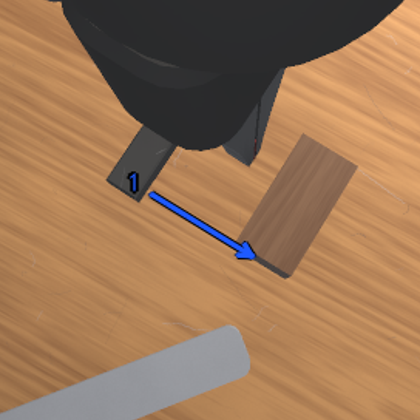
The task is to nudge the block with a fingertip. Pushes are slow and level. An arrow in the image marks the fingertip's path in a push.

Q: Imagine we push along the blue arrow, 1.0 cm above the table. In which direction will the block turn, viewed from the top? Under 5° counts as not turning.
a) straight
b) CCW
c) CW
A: b

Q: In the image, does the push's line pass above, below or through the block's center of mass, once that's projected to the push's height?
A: Below it

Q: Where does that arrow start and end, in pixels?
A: From (151, 194) to (252, 256)
